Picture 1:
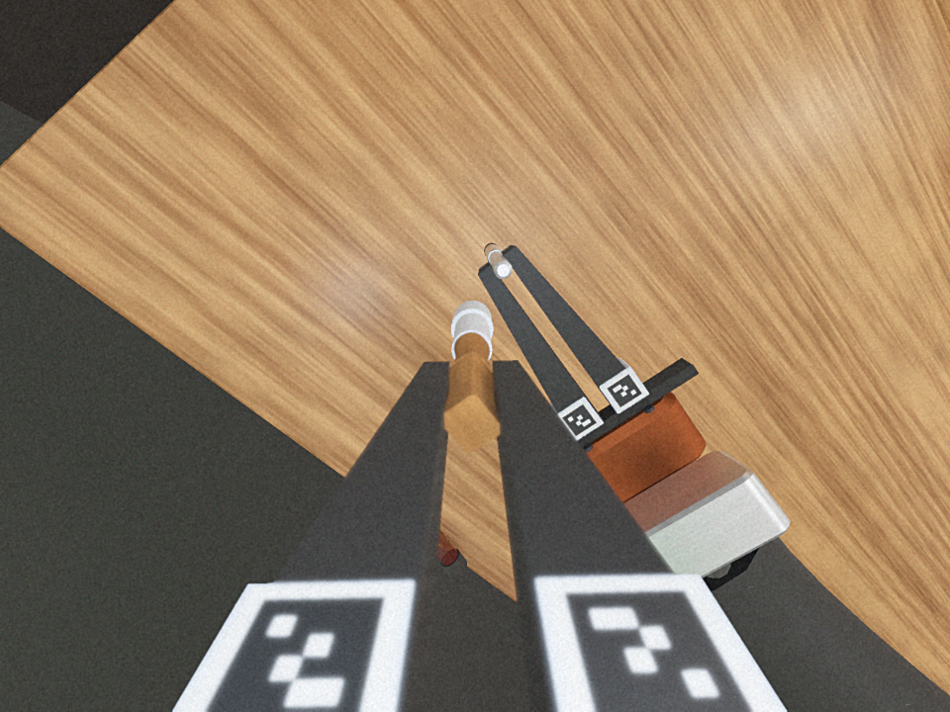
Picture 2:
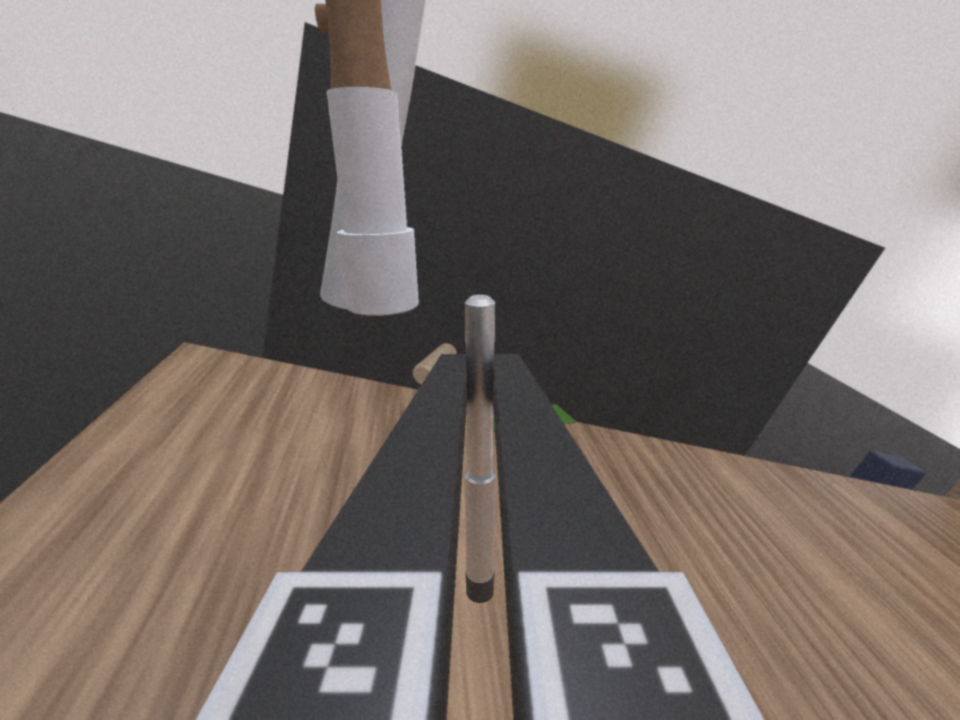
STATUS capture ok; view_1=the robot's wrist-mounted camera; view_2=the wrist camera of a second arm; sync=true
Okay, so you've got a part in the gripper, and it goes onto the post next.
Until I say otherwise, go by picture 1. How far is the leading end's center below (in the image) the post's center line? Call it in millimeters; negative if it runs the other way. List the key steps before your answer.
Leading end at (472, 319), post at (503, 270)
Gap along the axis ≈ 0.2 mm
Pushed straight on, it lands at (472, 319)
Its miss has a component of 48.5 px toward the bottom of the picture
Scale that way ≈ 2.42 px/mm
Offset = 48.5 / 2.42 = 20.0 mm
Answer: 20.0
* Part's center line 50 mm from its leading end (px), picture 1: (471, 357)
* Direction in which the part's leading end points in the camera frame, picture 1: [0.00, -0.32, 0.95]
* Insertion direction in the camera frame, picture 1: [-0.01, -0.31, 0.95]
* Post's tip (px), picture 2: (480, 297)
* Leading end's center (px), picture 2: (383, 305)
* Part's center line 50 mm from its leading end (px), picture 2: (357, 43)
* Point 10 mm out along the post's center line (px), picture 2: (480, 256)
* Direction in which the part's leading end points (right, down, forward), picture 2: [0.01, 0.92, 0.38]
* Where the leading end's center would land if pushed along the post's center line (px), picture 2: (383, 306)
